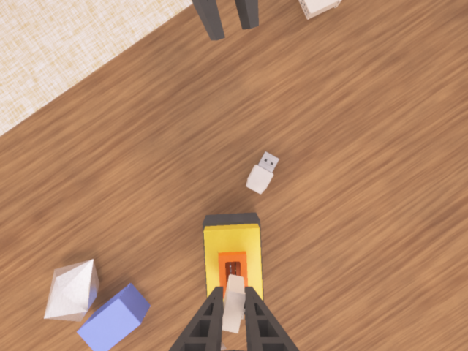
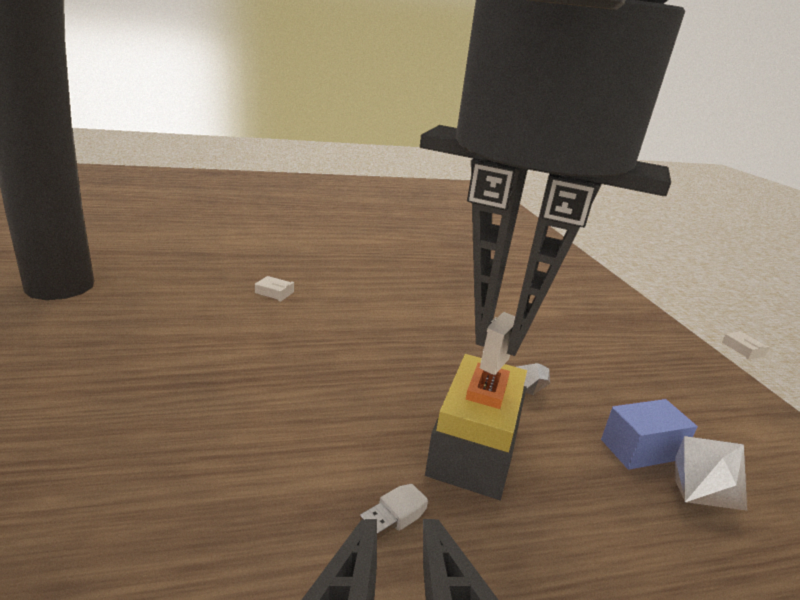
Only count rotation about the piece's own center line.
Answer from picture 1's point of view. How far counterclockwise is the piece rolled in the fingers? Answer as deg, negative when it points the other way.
-12
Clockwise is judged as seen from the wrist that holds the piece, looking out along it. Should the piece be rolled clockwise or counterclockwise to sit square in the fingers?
Counterclockwise
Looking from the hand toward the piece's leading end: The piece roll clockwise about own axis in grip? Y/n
Yes
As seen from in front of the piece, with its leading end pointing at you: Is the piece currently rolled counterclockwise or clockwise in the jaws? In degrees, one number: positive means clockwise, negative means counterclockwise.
-12
